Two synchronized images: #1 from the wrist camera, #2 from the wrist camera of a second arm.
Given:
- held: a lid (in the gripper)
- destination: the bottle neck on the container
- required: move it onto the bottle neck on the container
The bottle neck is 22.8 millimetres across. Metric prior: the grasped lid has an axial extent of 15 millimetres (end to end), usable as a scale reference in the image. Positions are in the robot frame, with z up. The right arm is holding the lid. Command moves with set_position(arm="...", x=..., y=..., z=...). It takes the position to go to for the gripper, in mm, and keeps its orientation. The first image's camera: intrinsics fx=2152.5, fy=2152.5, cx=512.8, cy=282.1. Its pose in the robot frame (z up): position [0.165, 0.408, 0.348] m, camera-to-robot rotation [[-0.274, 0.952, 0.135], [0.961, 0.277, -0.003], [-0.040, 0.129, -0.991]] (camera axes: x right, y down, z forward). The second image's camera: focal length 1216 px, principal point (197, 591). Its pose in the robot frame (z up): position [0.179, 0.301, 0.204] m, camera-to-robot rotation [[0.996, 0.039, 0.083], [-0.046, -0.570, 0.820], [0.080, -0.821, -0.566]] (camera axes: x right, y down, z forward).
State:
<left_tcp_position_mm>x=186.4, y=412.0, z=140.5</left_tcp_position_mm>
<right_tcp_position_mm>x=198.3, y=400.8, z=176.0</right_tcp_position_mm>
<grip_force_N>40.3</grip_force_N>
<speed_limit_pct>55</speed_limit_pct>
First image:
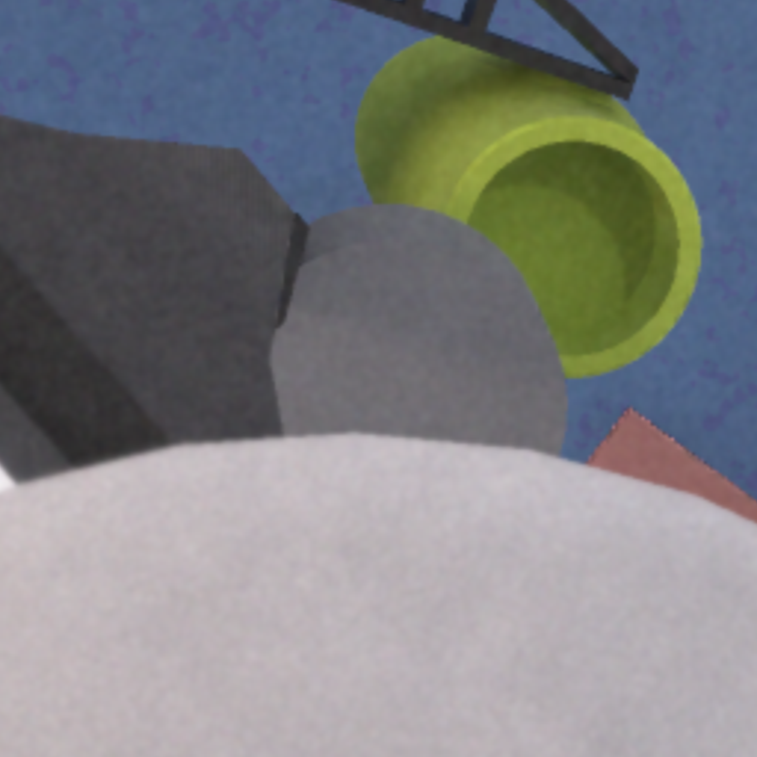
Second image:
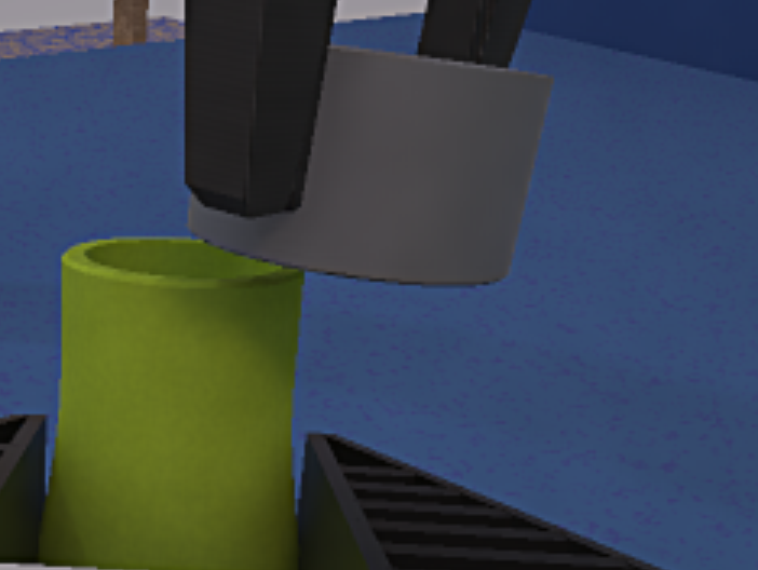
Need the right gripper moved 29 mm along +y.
set_position(arm="right", x=198.3, y=429.8, z=176.0)
